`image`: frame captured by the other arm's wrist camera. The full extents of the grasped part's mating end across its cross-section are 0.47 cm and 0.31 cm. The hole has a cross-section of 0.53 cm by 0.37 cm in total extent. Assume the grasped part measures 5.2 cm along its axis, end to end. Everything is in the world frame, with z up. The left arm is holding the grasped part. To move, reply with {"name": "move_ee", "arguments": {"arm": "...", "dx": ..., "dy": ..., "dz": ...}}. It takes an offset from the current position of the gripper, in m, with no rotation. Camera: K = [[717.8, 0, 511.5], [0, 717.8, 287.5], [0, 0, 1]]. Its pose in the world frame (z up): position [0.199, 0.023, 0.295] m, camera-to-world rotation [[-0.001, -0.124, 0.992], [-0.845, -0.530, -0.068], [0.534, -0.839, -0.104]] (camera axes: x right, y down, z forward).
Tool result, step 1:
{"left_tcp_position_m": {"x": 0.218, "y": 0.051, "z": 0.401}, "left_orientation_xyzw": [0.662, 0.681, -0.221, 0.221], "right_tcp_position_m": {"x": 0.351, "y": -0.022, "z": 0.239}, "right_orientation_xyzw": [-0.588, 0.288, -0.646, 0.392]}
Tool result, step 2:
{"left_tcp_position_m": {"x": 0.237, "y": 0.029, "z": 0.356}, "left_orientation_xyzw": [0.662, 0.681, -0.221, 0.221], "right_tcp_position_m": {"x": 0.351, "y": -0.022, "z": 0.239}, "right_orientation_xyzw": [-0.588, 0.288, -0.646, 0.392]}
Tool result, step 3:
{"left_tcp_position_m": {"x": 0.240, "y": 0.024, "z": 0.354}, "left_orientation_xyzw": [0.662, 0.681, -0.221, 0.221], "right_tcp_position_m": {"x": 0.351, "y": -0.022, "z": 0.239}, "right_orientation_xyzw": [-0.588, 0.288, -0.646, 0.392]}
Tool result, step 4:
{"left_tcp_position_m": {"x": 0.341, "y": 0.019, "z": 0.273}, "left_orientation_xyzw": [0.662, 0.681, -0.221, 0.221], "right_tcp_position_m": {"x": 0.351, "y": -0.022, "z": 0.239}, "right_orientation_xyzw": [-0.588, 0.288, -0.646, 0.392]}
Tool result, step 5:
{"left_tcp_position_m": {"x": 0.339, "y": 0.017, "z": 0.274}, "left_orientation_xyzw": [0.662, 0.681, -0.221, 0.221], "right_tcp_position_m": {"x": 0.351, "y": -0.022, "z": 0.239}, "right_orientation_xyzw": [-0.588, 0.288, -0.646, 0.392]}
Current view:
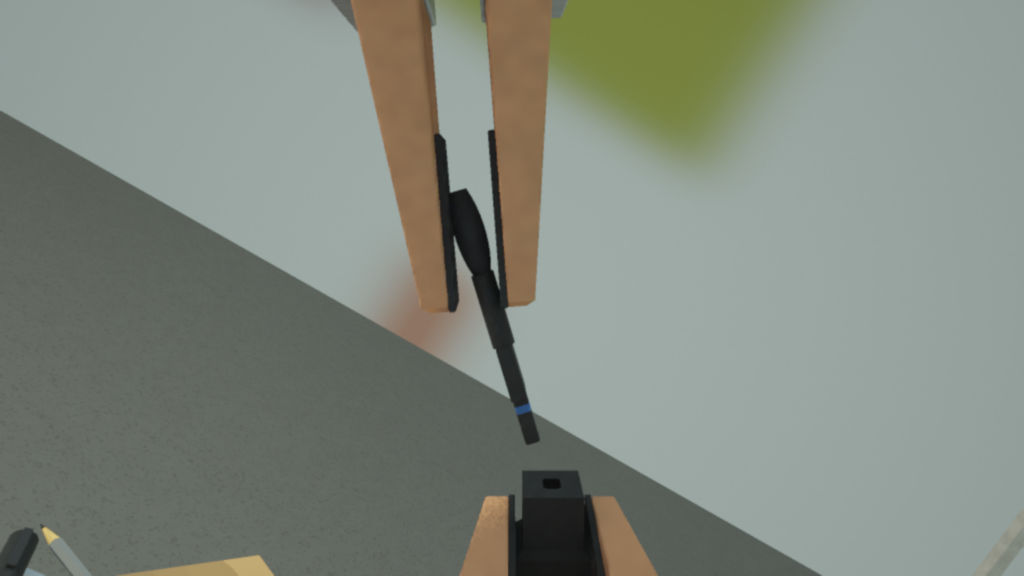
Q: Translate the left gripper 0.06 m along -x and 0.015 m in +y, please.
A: {"name": "move_ee", "arguments": {"arm": "left", "dx": -0.060, "dy": 0.015, "dz": 0.000}}
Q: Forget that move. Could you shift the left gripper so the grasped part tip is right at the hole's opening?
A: {"name": "move_ee", "arguments": {"arm": "left", "dx": 0.003, "dy": -0.009, "dz": -0.007}}
